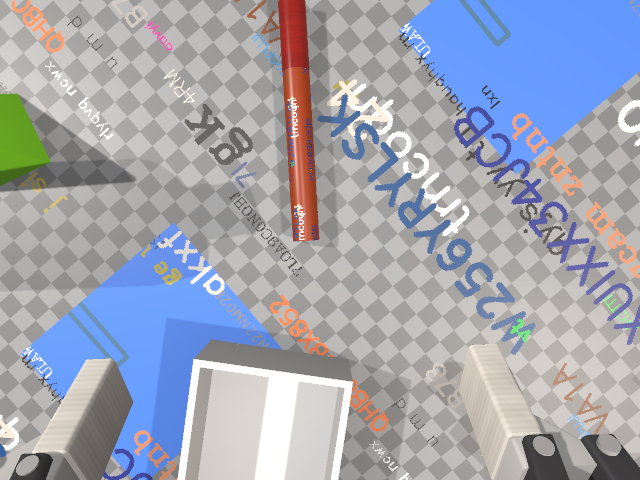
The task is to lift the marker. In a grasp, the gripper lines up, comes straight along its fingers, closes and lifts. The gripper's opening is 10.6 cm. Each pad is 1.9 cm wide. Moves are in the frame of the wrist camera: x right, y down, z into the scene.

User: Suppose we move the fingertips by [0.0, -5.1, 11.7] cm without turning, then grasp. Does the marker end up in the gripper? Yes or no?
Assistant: Yes
